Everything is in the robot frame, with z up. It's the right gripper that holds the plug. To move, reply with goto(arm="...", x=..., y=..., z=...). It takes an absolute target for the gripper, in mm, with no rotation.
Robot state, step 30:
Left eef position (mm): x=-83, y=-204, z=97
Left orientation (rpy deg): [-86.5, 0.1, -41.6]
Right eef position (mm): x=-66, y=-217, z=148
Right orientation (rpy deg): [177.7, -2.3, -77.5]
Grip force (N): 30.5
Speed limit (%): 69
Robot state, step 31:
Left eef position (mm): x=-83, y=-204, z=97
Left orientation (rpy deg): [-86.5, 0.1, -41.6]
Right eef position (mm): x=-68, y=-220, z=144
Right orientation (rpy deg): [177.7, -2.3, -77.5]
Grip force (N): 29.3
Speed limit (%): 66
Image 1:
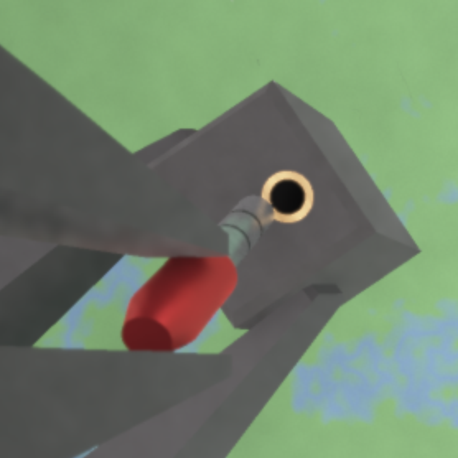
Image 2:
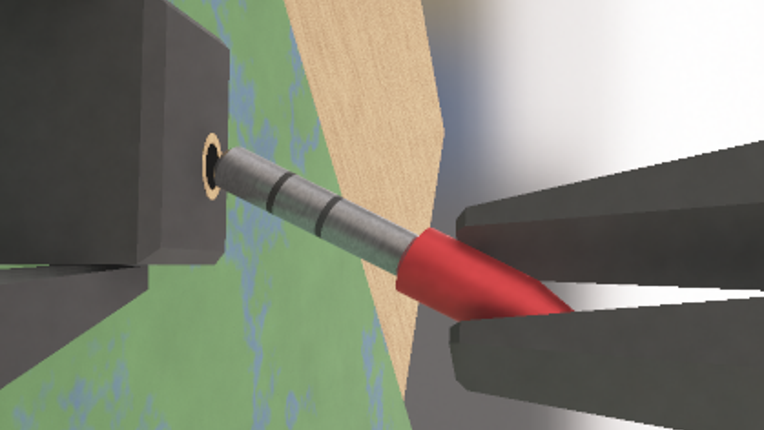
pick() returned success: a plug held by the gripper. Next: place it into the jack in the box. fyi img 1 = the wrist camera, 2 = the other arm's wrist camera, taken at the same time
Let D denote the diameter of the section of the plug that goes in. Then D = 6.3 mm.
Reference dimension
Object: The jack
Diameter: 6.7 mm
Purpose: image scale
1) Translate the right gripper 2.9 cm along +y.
goto(arm="right", x=-68, y=-191, z=144)
